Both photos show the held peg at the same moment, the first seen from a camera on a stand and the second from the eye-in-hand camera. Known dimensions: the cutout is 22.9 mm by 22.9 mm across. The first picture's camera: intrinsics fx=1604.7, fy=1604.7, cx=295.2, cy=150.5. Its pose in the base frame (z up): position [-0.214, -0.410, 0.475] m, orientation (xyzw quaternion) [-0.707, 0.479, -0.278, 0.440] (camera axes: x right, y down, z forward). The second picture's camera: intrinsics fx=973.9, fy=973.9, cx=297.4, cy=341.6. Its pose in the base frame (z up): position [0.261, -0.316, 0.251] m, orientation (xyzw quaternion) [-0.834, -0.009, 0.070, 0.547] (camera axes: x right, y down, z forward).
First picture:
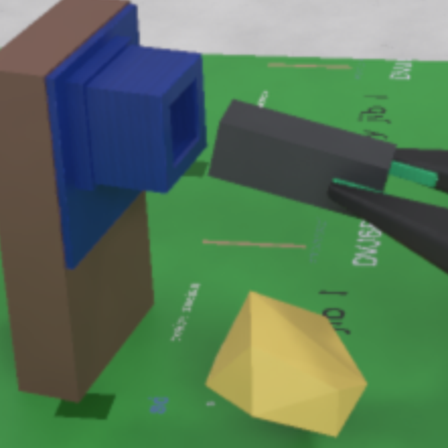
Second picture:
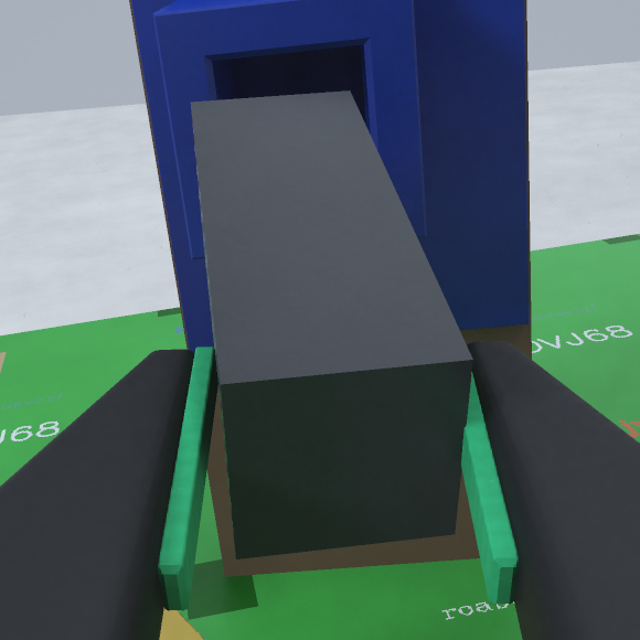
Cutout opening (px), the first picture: (185, 122)
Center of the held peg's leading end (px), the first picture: (220, 136)
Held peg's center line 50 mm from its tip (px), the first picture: (356, 175)
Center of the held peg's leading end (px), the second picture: (273, 169)
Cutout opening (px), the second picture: (295, 130)
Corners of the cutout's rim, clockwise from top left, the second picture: (211, 61), (364, 45), (375, 195), (231, 209)
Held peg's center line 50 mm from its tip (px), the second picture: (328, 390)
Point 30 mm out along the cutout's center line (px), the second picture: (288, 178)
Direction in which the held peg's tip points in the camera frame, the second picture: [-0.13, -0.58, 0.80]
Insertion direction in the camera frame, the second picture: [0.03, -0.40, 0.92]
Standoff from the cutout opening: 14.5 mm
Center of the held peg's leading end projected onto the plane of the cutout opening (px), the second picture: (278, 147)
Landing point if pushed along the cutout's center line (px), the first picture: (182, 131)
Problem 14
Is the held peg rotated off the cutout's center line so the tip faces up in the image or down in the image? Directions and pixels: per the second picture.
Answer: Up
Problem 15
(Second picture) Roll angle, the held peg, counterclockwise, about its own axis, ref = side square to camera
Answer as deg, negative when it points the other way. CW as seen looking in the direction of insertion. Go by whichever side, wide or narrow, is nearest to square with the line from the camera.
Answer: -11
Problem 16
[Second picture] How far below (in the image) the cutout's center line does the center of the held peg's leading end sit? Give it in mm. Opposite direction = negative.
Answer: +2.6
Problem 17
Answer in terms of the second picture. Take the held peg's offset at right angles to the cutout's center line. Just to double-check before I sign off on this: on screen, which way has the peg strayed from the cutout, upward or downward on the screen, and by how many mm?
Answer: Downward, 2.6 mm
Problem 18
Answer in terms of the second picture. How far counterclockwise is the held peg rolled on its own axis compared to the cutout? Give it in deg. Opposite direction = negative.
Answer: -4
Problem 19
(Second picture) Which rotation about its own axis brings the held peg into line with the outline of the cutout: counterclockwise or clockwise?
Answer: Counterclockwise
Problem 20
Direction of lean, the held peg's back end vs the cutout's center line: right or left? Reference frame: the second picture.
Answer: Right
